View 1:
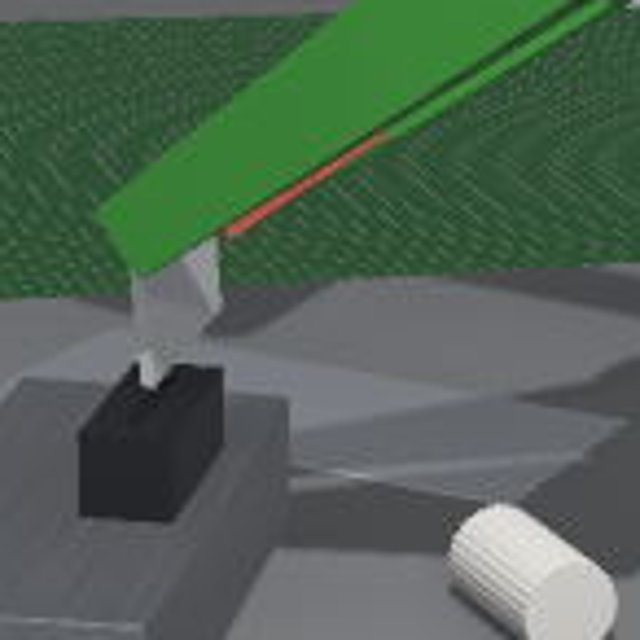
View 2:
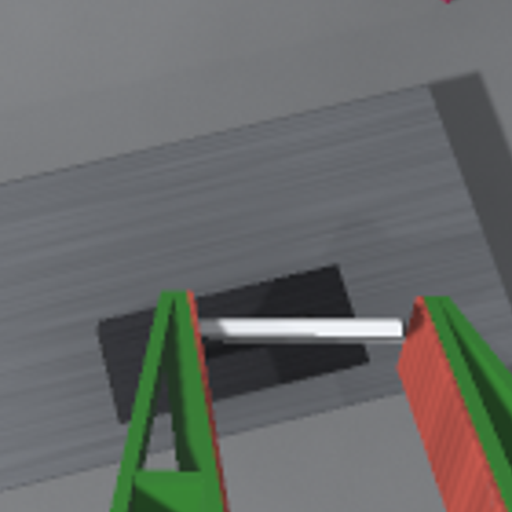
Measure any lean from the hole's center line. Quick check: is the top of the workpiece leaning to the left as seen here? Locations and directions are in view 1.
Yes.
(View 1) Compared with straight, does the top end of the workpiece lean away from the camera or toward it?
toward
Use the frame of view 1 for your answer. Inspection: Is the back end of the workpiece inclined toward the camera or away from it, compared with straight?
The back end is inclined 17° toward the camera.
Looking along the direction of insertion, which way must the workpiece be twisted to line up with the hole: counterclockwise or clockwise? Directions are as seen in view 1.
counterclockwise
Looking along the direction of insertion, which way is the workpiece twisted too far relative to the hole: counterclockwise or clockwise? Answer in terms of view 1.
clockwise
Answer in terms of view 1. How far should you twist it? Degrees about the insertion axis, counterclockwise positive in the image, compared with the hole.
+14
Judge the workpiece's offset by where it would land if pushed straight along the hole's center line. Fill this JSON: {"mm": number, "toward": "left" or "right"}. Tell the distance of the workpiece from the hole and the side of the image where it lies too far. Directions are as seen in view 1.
{"mm": 5, "toward": "right"}
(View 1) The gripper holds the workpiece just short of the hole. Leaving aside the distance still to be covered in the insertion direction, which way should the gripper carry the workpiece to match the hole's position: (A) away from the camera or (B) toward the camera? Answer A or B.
B
